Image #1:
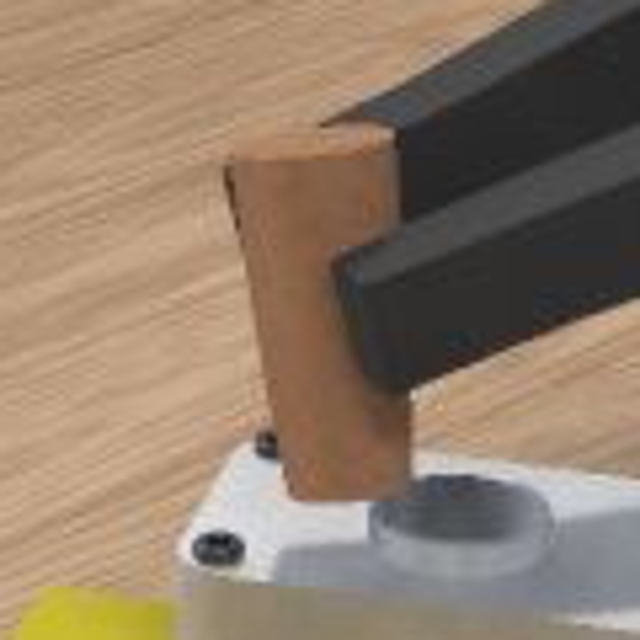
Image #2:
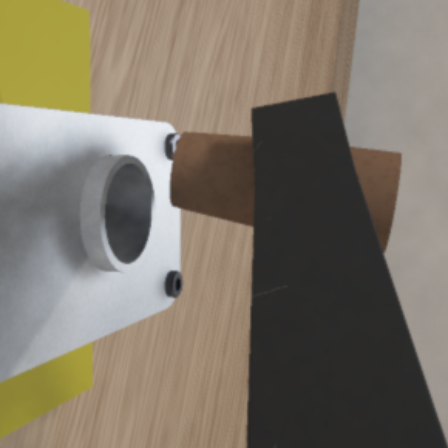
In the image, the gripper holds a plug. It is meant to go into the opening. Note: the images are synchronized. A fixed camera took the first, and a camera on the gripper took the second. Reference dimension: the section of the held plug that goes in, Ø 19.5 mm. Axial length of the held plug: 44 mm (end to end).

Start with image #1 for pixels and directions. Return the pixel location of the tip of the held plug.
(350, 486)
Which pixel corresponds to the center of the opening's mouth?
(460, 507)
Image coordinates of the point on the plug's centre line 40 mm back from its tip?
(315, 176)
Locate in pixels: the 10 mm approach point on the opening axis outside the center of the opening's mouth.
(465, 436)
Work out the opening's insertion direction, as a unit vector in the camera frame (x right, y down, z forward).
[-0.08, 0.94, 0.33]
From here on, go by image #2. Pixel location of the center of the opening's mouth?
(130, 213)
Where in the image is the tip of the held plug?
(179, 169)
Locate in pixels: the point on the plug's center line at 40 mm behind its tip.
(370, 200)
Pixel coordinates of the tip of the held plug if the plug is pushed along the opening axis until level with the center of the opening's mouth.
(157, 169)
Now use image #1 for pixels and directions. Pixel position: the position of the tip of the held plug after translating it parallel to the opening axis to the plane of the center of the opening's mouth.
(348, 523)
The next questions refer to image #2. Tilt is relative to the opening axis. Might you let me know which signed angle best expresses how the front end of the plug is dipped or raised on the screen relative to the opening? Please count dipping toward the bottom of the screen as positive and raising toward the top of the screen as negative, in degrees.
-8.1°
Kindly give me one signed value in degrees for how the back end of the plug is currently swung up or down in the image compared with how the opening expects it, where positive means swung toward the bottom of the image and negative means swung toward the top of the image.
+8.1°
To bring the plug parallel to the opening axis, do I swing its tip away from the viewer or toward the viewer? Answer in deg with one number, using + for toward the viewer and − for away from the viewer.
-11.7
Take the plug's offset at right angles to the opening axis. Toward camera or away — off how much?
12.3 mm away from the camera.
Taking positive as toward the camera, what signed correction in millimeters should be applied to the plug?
+12.3 mm
